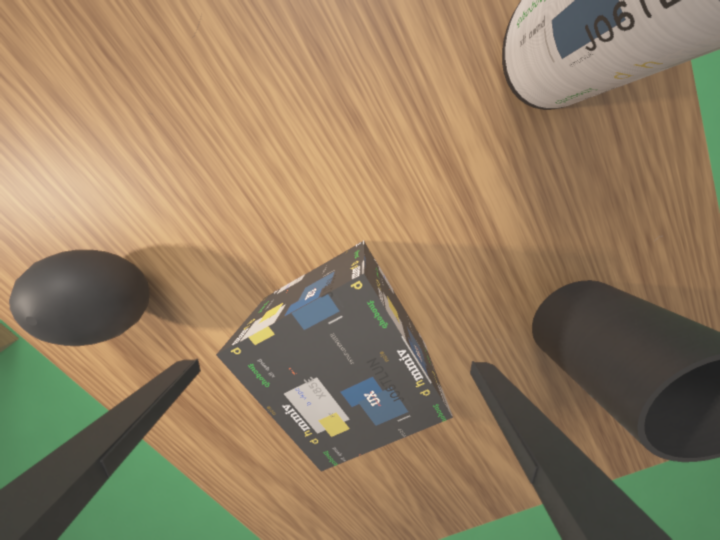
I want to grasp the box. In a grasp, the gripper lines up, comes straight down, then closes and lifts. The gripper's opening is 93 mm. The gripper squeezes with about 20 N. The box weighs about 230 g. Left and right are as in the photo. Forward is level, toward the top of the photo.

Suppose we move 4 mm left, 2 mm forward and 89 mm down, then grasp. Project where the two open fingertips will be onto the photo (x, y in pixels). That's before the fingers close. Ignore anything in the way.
(272, 272) and (412, 273)

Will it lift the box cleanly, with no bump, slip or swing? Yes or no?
No

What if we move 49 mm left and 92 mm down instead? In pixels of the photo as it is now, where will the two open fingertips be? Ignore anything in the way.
(208, 274) and (344, 275)

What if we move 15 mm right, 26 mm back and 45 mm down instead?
(286, 349) and (459, 350)
